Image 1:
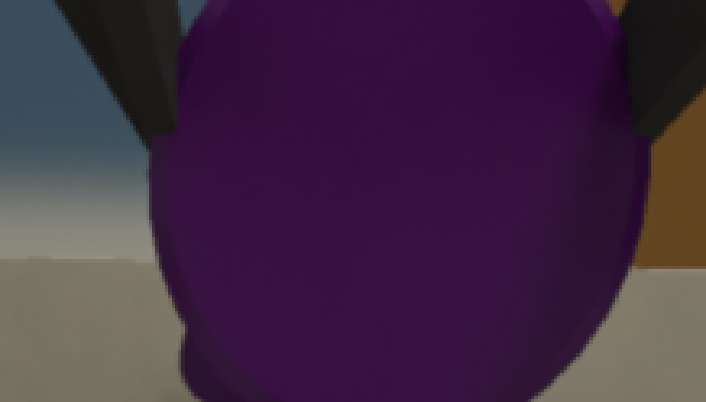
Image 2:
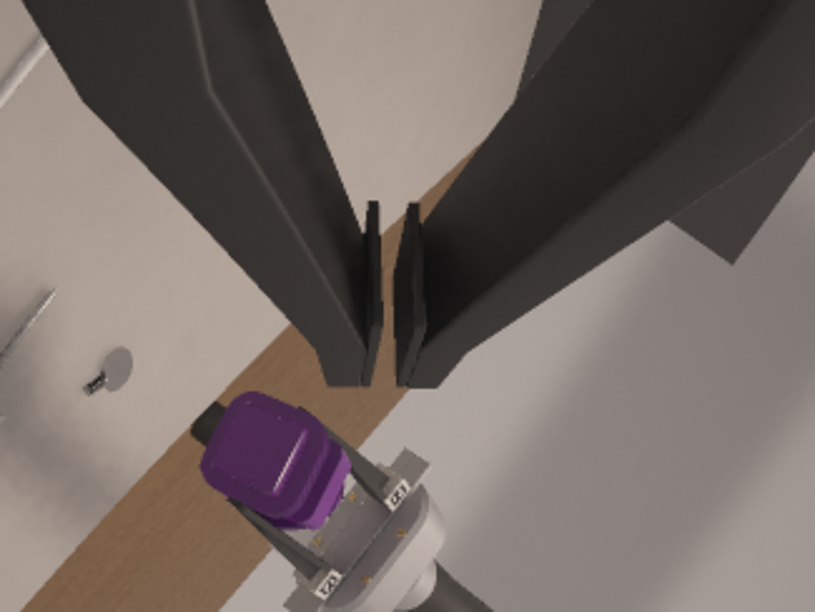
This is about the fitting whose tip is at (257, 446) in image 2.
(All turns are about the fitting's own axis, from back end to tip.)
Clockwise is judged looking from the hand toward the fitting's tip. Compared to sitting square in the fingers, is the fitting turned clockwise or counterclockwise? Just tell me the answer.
clockwise

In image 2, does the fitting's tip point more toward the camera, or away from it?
toward

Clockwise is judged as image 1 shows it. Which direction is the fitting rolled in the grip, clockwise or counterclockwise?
clockwise
